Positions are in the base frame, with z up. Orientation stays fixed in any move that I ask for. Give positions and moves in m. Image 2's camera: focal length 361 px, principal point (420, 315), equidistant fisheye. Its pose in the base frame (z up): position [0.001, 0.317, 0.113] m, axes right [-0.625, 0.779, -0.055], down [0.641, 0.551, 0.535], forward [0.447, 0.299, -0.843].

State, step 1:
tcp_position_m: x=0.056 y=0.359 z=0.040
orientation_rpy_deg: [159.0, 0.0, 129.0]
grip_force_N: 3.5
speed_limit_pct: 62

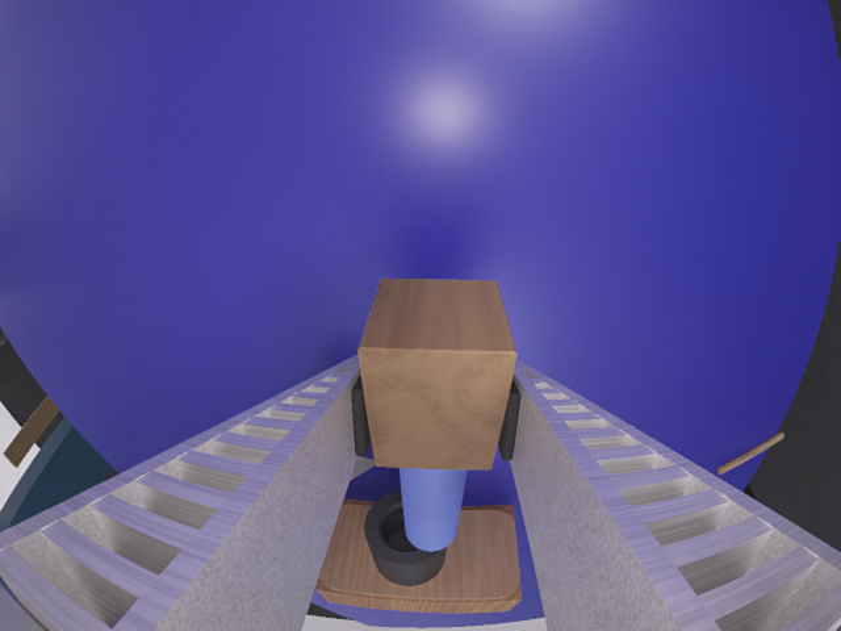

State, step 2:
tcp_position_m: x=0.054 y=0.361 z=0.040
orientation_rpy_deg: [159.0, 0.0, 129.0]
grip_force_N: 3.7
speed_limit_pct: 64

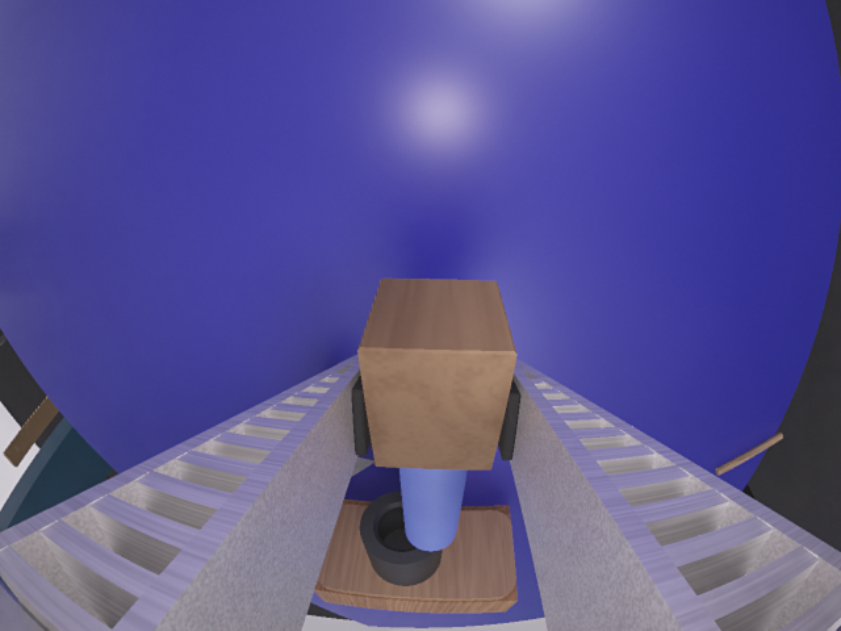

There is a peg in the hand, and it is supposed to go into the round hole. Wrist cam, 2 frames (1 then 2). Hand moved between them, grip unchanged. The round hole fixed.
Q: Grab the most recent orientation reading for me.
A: [159.0, 0.0, 129.0]
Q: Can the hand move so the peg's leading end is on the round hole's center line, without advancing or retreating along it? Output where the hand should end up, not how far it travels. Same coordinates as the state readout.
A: x=0.063 y=0.350 z=0.033
